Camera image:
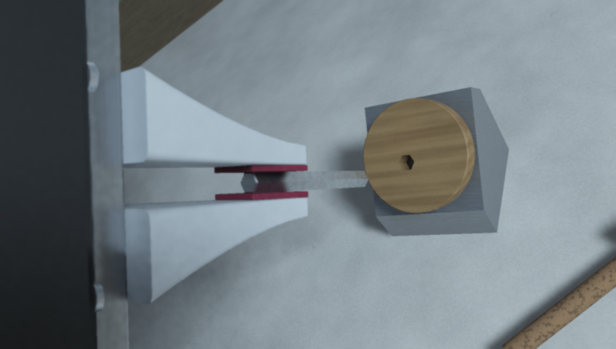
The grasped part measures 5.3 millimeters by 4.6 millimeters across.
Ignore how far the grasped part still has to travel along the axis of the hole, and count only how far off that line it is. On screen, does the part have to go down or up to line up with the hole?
Up
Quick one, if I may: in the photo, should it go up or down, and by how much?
Up, 3.9 mm
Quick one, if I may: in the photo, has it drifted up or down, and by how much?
Down, 3.9 mm
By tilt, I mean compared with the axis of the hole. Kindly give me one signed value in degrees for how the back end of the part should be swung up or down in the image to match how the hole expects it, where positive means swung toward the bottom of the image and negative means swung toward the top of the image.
+2°
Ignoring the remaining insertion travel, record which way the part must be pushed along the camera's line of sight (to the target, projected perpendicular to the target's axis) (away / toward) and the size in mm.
Away, 1.4 mm
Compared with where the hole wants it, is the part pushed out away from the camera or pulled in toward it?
Pulled in
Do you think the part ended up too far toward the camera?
Yes
